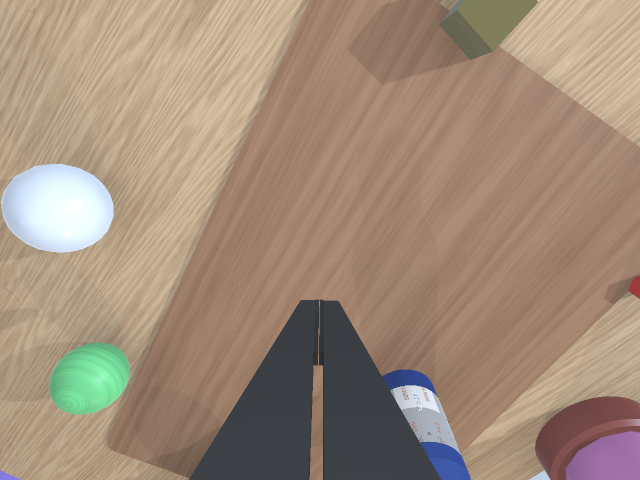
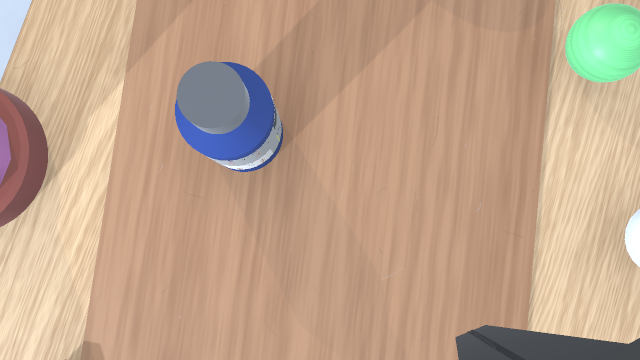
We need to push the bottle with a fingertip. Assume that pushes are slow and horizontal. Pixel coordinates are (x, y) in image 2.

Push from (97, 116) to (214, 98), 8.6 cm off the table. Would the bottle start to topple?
Yes.
